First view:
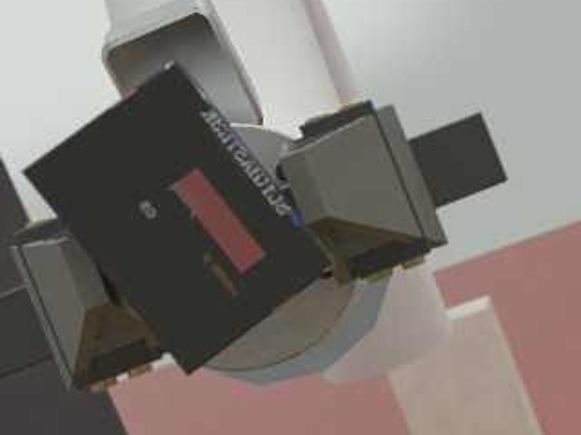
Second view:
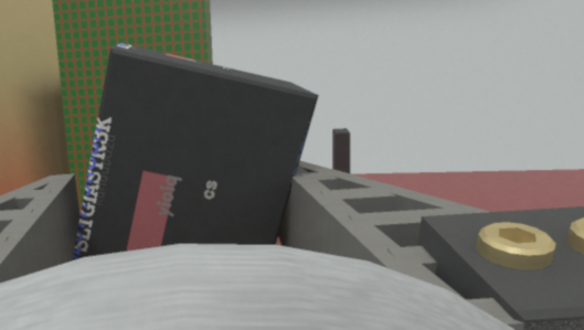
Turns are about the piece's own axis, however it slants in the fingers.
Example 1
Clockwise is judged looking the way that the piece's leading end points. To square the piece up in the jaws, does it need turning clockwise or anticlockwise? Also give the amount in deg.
16° anticlockwise

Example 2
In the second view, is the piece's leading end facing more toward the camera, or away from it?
away

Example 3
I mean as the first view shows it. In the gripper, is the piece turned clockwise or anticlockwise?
anticlockwise

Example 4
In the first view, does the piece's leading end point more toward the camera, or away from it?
toward
